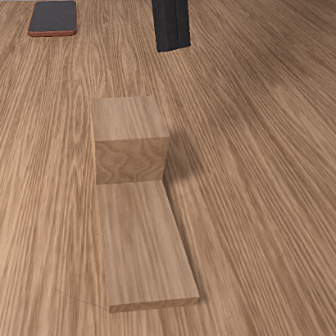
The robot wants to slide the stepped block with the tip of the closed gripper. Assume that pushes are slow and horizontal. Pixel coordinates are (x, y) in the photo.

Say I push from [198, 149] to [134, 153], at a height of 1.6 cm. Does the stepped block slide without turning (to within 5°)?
No.
